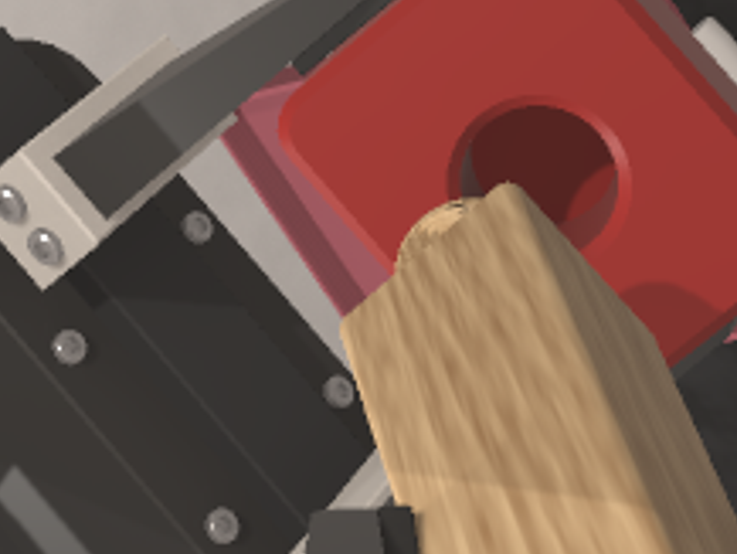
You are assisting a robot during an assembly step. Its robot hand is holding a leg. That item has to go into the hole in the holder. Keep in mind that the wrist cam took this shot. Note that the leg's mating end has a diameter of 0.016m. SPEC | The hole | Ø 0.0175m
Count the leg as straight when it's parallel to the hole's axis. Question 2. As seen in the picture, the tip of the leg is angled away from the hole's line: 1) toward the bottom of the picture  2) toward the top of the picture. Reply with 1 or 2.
2

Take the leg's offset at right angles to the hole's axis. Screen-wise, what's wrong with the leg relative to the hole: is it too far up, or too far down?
It's too far down on the screen.

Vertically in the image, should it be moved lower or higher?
Higher

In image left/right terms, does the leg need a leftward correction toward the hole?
No

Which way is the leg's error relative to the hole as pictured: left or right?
Left

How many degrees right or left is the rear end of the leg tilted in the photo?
10° right.

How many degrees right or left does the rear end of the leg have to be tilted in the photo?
10° left.

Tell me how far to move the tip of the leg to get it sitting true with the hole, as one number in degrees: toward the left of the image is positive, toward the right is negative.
-10°
